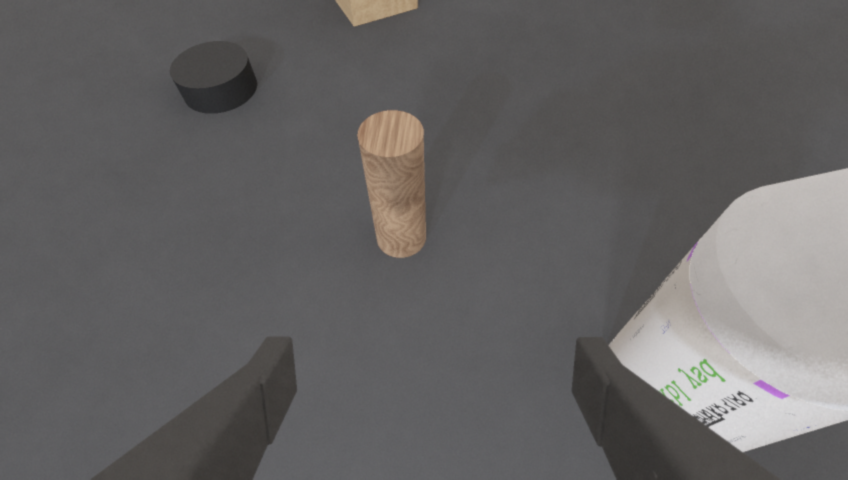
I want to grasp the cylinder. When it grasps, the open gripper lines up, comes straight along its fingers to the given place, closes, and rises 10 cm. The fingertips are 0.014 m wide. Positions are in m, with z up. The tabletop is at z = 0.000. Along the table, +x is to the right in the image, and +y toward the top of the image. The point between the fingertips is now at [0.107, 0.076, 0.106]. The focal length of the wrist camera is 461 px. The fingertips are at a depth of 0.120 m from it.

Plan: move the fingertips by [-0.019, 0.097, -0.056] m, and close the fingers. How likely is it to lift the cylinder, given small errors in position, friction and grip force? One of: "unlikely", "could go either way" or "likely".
unlikely

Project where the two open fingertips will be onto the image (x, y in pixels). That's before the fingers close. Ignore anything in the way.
[315, 203] and [466, 203]

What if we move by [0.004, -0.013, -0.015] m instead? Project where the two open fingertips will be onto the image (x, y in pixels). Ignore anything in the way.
[315, 428] and [581, 430]

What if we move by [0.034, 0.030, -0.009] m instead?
[425, 280] and [658, 279]

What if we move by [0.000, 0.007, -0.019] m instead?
[314, 363] and [553, 364]

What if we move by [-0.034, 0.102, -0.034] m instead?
[273, 164] and [435, 163]

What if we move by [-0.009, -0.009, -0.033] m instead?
[286, 428] and [520, 429]

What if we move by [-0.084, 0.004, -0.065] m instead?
[123, 411] and [308, 411]

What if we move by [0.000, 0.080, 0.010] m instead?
[324, 122] and [538, 121]
